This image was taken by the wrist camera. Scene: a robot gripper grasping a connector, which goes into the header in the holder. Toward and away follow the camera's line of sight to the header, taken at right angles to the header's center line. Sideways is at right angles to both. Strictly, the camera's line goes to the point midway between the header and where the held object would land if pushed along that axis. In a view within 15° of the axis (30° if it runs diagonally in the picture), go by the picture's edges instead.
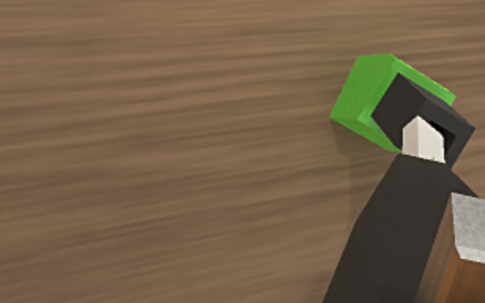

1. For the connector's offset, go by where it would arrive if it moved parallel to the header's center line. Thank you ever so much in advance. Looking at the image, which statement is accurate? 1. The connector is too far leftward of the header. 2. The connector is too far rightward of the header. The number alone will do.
1

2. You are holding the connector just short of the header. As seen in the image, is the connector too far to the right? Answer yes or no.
No

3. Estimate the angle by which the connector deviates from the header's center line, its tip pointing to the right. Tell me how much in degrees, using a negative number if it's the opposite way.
24.1

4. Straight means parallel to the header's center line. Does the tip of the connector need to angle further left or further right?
Further left

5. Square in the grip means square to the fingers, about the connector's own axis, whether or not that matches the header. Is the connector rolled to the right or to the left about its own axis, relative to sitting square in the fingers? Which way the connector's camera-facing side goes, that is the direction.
Right

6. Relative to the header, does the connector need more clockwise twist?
No.

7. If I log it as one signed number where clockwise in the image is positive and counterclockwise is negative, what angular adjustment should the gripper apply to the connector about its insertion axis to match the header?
-6.6°

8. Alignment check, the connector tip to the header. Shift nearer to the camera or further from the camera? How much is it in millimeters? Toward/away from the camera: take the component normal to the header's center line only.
6.0 mm further

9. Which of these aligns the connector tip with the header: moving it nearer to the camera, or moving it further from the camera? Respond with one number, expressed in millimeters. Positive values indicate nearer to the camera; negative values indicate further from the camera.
-6.0
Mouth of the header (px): (437, 138)
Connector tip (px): (422, 132)
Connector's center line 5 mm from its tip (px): (423, 148)
